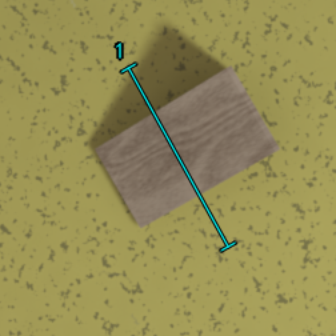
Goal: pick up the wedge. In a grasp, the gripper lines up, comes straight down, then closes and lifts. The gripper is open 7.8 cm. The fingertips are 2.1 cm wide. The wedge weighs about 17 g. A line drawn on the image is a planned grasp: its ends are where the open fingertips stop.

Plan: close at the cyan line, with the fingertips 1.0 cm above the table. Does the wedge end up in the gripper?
Yes.
